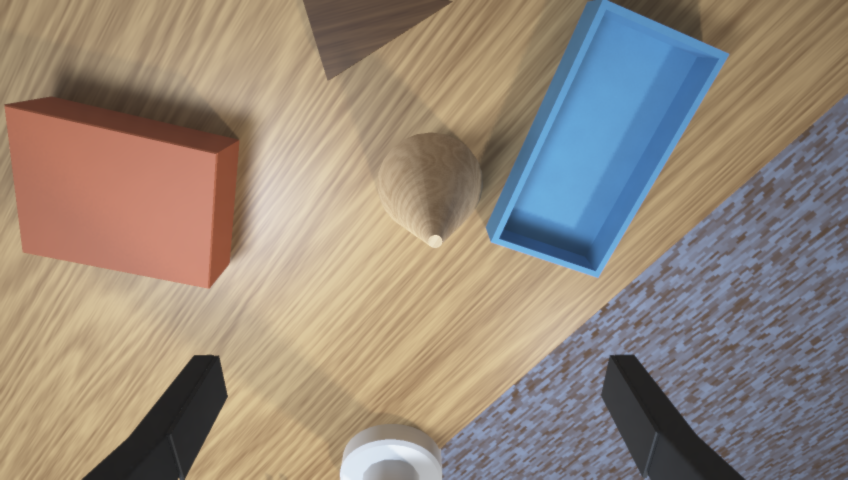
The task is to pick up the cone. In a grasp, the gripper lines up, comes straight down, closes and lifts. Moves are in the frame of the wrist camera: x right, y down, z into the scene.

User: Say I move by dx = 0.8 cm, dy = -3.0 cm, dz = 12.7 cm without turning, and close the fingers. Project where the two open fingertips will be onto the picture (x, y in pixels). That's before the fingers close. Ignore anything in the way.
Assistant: (338, 254) and (529, 254)

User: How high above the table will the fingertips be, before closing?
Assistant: 7.0 cm

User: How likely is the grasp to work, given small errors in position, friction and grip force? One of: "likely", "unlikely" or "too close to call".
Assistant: unlikely

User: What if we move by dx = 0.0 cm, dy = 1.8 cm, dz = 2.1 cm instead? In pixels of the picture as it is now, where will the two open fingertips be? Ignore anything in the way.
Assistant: (252, 411) and (579, 410)

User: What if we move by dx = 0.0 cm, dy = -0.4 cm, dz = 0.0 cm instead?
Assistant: (224, 360) and (604, 360)

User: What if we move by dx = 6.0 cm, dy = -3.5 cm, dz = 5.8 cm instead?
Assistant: (433, 246) and (693, 247)

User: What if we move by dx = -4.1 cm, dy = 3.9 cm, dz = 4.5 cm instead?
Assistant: (168, 443) and (451, 442)

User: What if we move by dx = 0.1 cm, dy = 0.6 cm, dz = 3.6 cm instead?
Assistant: (270, 363) and (568, 362)
